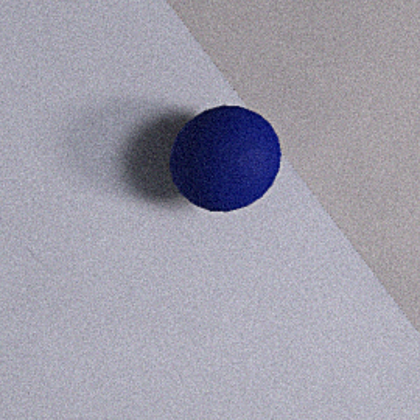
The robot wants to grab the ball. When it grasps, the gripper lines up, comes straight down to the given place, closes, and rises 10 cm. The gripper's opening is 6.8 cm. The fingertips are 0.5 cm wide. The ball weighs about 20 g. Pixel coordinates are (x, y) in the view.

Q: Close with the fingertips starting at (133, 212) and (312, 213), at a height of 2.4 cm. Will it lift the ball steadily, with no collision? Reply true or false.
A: false
